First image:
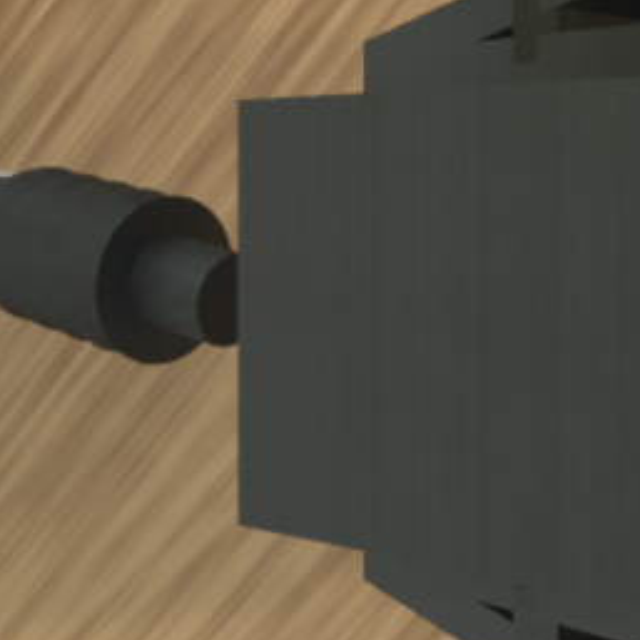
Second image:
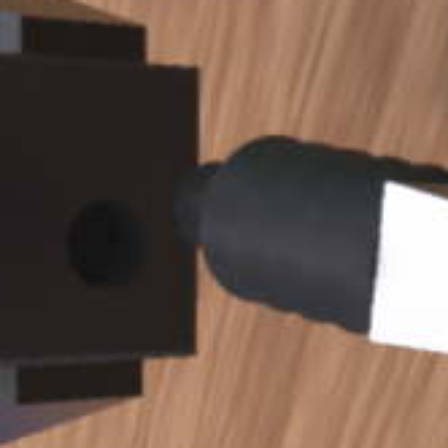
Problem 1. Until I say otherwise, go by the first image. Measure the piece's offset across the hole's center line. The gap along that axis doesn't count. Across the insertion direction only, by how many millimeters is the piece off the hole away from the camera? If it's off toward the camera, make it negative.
+2 mm

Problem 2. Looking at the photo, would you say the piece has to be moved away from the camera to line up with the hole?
No

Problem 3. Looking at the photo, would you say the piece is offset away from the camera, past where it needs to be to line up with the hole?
Yes

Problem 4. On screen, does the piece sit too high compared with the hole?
No

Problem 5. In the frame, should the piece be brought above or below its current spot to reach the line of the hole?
Above

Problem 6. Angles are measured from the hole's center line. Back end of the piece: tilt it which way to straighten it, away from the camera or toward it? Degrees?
Toward the camera, 3°

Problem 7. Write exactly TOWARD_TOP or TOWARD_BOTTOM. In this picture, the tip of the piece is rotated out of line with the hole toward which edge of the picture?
TOWARD_BOTTOM

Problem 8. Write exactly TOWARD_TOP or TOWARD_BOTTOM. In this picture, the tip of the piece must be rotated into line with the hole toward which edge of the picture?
TOWARD_TOP
